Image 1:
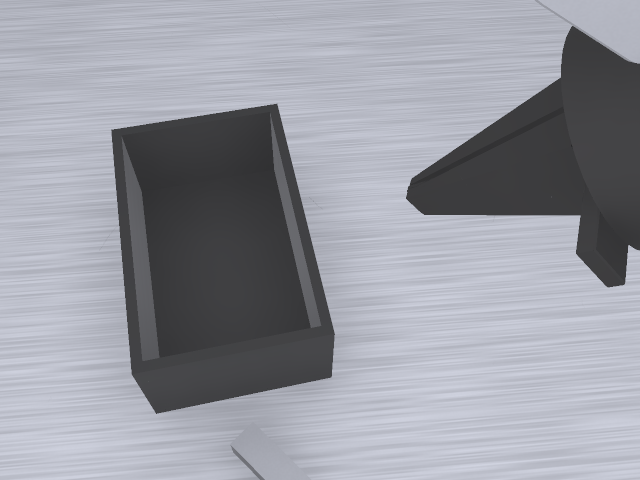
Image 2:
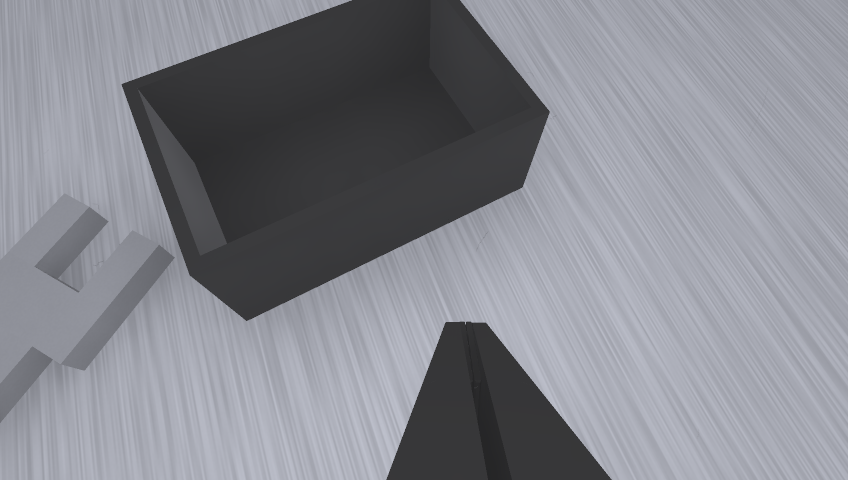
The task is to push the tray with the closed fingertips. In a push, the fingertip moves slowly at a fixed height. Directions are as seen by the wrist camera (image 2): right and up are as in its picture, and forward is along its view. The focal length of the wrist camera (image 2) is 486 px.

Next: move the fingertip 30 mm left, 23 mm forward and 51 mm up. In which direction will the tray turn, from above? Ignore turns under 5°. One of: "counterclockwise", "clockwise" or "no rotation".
no rotation
